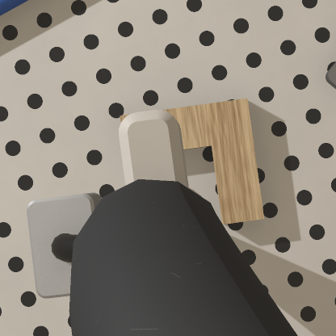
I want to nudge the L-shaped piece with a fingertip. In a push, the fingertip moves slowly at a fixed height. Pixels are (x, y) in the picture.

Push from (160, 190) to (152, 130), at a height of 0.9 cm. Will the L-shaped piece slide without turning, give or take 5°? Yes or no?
No
